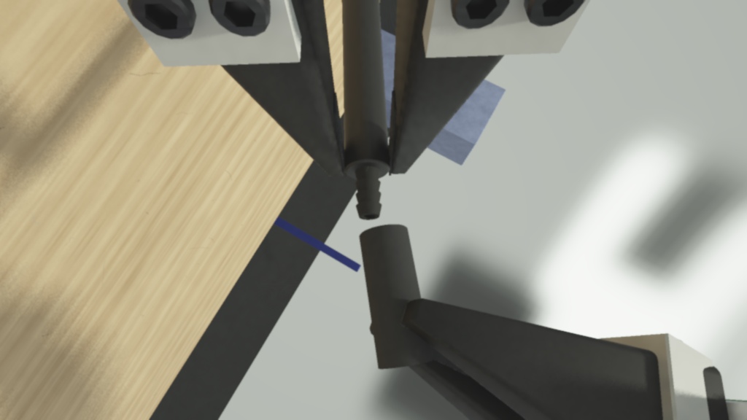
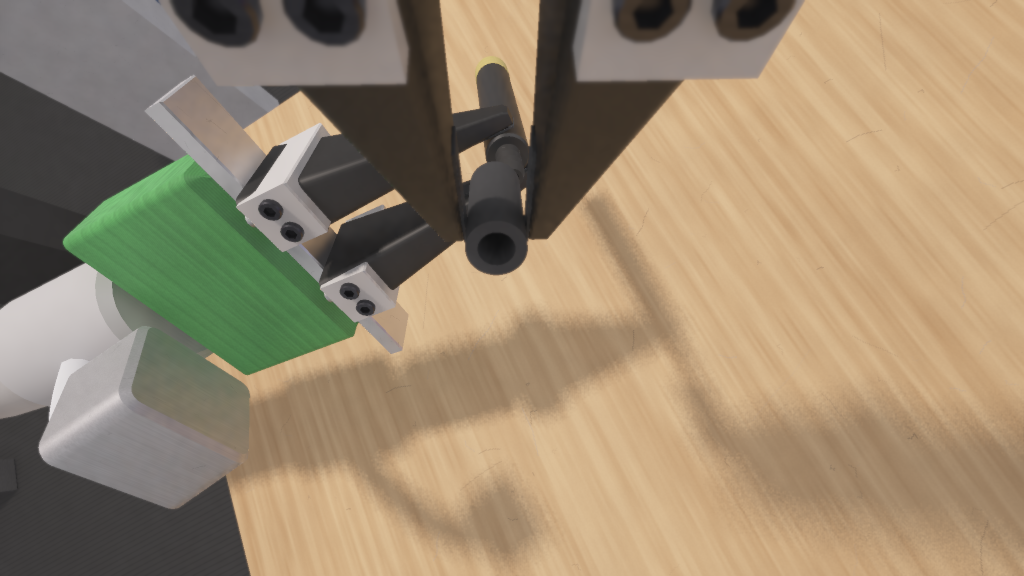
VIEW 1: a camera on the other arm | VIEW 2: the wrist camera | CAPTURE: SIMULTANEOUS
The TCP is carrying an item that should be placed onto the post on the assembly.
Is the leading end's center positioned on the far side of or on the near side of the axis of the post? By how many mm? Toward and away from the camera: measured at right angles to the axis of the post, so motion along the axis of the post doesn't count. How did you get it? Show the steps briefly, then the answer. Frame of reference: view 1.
View 1: leading end at (383, 232), post at (369, 216)
View 2: leading end at (494, 185), post at (512, 178)
Let g be the gap along the axis, d the offset away from view 1's camera, and s the offset to the right in view 1
s ≈ 3.4 mm
In view 1 it looks 4.0 mm out along the axis: 0.95 g + 0.32 d - 0.01 s = 4.0
In view 2 it looks -4.6 mm across the axis (right is positive): 0.96 d - 0.27 s = -4.6
Solving: g = 5.5 mm, d = -3.8 mm
Final answer: 3.8 mm to the near side

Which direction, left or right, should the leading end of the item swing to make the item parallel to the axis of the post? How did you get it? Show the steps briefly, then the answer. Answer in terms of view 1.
Leading end at (383, 232)
30 mm back along its center line: (404, 358)
If it were straight, that would be at (390, 360)
The difference has a component of 14.7 px right
At about 4.46 px/mm, that's 14.7 / 4.46 = 3.3 mm
Its tail end leans asin(3.3 / 30) = 6° that way, so its leading end points left
Final answer: Right

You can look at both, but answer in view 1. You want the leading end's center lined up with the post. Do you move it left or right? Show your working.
Leading end at (383, 232), post at (369, 216)
Gap along the axis ≈ 5.5 mm
Pushed straight on, it lands at (382, 211)
Its miss has a component of 13.1 px right
Scale that way ≈ 3.81 px/mm
Offset = 13.1 / 3.81 = 3.4 mm
Final answer: Left
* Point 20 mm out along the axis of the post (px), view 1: (372, 292)
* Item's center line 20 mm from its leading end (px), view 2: (495, 222)
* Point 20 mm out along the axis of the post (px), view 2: (520, 220)
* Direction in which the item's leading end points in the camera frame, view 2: [-0.04, -0.59, 0.80]
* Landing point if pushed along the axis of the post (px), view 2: (493, 174)
